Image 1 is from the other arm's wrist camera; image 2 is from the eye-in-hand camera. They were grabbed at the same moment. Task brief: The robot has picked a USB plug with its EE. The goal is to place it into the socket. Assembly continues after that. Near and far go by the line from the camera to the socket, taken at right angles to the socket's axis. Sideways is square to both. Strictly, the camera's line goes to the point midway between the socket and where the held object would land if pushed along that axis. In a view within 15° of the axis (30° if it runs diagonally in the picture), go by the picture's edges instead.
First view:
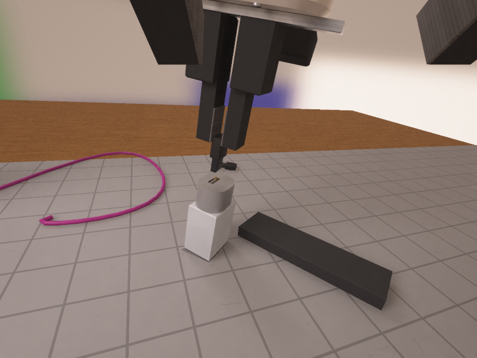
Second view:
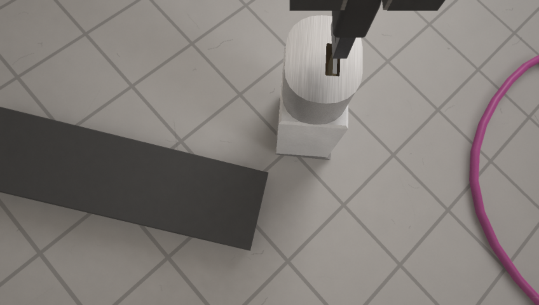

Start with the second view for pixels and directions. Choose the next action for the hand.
Turn the USB plug 4 degrees clockwise, as seen from its back end. Then guide it straight in.
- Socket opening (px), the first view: (214, 180)
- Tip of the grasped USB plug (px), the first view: (216, 169)
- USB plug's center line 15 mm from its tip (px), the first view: (218, 152)
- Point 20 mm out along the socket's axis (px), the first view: (217, 158)
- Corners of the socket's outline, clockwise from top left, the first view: (207, 181), (215, 176), (220, 178), (212, 184)
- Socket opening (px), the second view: (332, 59)
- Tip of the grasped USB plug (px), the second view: (338, 41)
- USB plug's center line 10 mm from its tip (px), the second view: (346, 20)
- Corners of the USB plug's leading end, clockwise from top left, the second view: (330, 25), (344, 25), (347, 59), (332, 59)
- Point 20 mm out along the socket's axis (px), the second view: (346, 21)
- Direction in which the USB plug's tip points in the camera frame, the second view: [0.00, 0.25, 0.97]
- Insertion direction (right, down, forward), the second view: [0.00, 0.25, 0.97]
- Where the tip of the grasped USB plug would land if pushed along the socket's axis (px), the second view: (332, 59)
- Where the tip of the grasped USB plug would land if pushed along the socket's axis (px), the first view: (214, 180)
